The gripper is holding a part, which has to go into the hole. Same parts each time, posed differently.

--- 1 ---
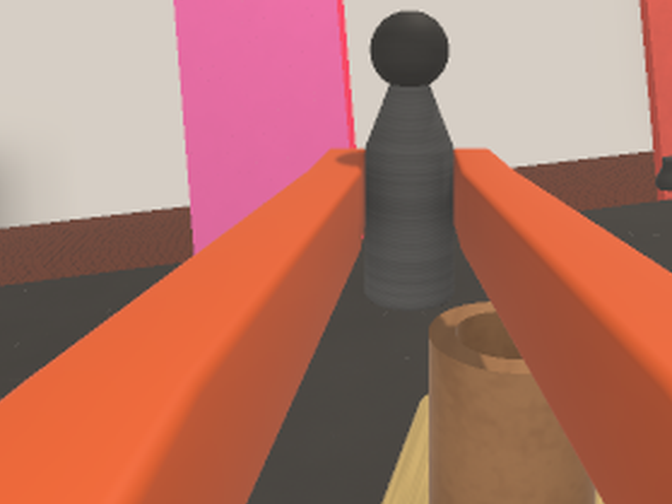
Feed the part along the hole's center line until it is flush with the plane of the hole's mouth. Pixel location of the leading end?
(409, 320)

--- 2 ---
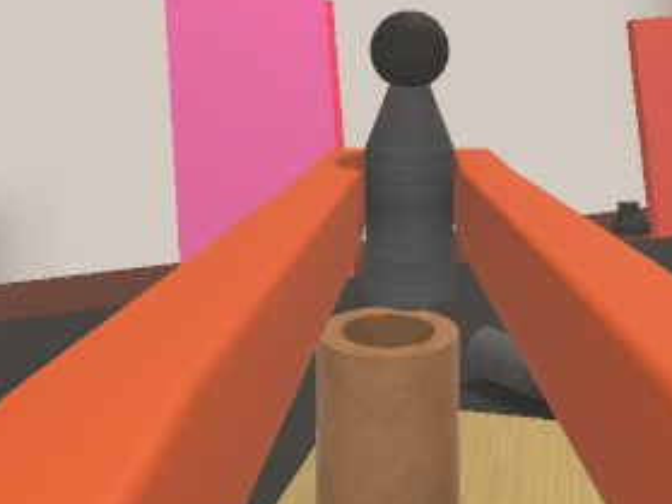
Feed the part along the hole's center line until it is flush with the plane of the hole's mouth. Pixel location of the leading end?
(409, 364)

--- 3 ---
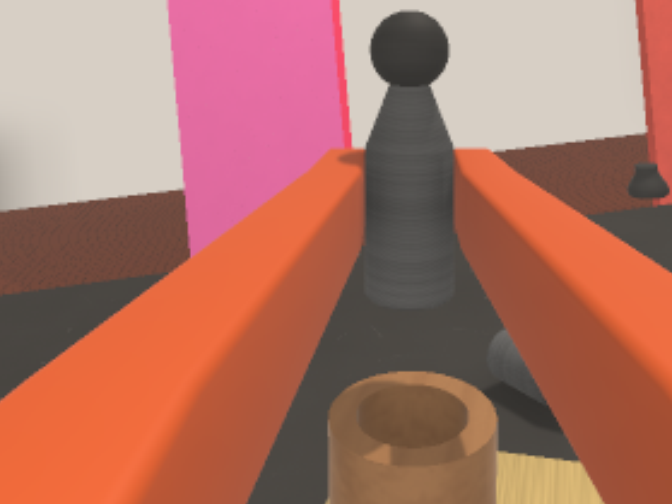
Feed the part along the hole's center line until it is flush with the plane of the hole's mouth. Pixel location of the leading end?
(409, 388)

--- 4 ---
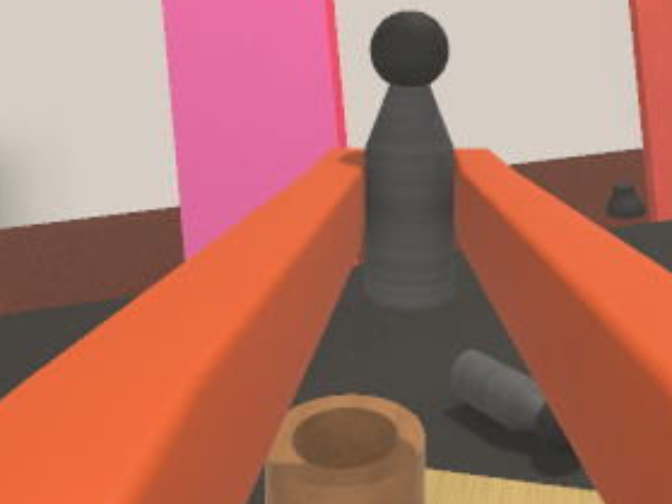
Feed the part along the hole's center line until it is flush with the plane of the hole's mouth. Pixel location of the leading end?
(410, 432)

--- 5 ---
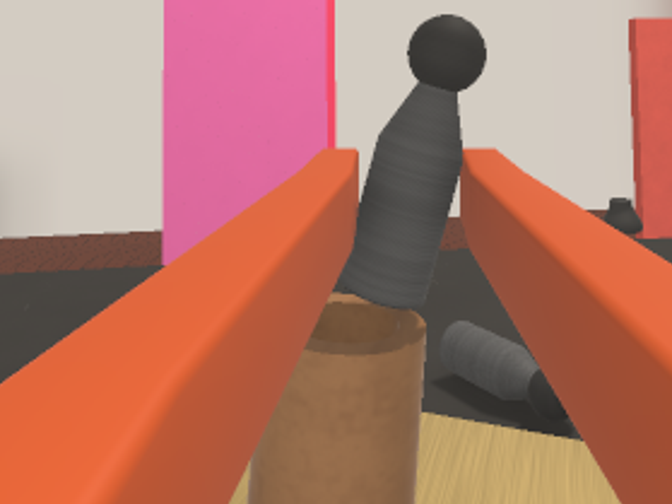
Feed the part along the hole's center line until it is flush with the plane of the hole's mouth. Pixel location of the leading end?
(379, 315)

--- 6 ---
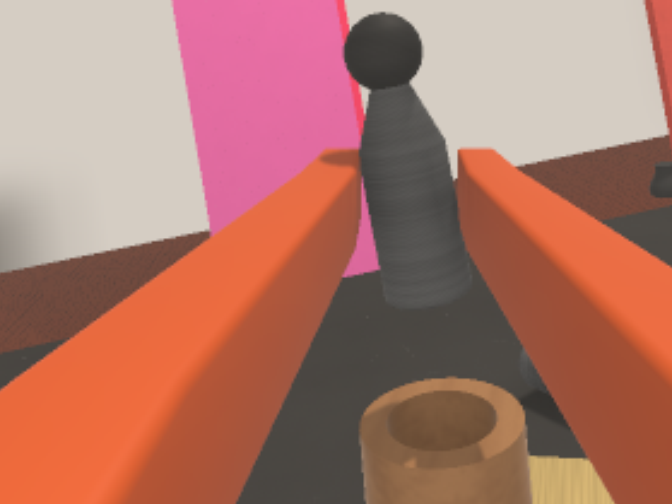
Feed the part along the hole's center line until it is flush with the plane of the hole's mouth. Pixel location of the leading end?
(439, 402)
